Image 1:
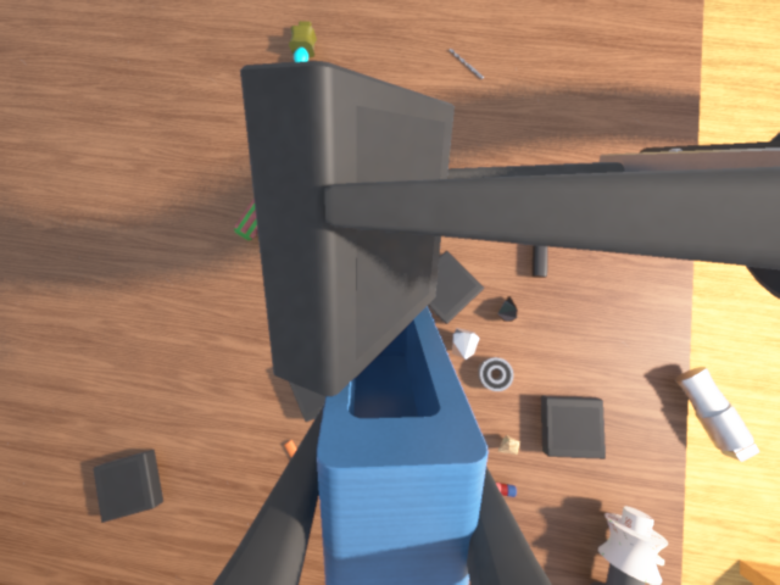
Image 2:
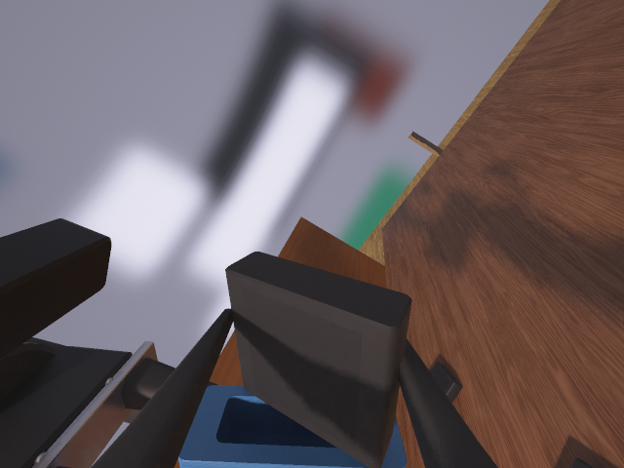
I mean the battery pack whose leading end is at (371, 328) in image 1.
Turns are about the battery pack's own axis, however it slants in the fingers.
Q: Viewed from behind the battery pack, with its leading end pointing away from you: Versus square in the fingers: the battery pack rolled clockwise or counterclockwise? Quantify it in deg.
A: Clockwise, 31 degrees
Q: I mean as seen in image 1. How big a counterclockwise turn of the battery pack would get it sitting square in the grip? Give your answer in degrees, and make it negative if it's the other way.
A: +31
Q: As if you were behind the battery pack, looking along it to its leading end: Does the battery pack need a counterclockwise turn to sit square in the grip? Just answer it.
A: Yes
